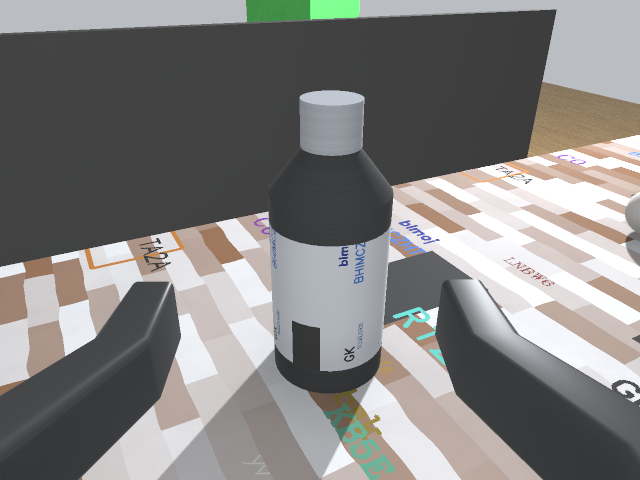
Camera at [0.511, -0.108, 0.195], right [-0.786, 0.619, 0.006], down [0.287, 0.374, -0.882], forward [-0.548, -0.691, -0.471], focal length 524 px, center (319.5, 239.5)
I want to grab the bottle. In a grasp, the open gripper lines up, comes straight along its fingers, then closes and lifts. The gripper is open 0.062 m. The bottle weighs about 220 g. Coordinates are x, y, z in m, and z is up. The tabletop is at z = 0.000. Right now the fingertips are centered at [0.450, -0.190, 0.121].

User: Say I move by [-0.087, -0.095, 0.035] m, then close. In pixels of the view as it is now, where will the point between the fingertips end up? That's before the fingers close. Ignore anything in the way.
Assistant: [336, 63]

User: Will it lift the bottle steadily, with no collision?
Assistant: No
